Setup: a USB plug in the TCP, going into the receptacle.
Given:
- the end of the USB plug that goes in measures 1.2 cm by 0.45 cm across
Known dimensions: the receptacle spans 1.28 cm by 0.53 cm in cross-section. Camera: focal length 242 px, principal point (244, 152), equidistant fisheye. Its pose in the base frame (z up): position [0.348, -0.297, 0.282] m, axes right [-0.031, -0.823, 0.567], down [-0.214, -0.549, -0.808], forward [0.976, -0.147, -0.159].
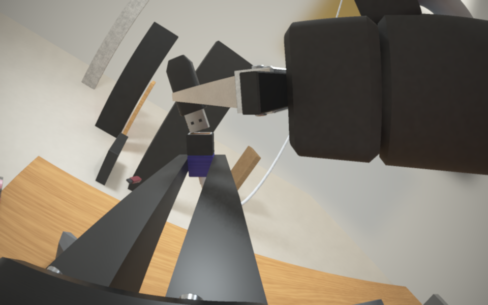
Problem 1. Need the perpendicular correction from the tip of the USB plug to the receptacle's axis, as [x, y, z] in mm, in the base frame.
[-0.3, 0.1, -0.1]
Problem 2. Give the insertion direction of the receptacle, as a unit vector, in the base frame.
[0.05, -0.57, -0.82]
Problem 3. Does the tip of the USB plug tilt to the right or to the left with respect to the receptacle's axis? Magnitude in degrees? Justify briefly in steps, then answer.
Tip at (200, 130)
30 mm back along its center line: (184, 84)
If it were straight, that would be at (198, 81)
The difference has a component of 14.4 px to the left
At about 1.64 px/mm, that's 14.4 / 1.64 = 8.8 mm
Its tail end leans asin(8.8 / 30) = 17° that way, so its tip points to the right
=> 17° right
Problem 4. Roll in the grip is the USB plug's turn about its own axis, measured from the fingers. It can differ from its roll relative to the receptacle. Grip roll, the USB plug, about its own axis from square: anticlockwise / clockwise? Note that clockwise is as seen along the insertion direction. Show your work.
Across its tip, its midline runs from (191, 133) to (209, 127)
Square in the fingers, that would run from (193, 132) to (207, 128)
So it's rolled about 29° anticlockwise
=> anticlockwise
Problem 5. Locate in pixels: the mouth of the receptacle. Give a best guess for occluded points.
(200, 133)
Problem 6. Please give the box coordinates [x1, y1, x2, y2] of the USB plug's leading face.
[190, 126, 209, 133]
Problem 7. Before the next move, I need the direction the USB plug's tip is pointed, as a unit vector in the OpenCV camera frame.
[0.31, 0.93, 0.21]
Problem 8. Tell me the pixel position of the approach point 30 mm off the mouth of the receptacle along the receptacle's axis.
(198, 84)
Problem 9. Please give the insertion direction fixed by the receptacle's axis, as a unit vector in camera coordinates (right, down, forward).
[0.00, 0.96, 0.27]
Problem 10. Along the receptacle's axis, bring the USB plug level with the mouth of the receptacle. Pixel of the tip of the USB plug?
(200, 133)
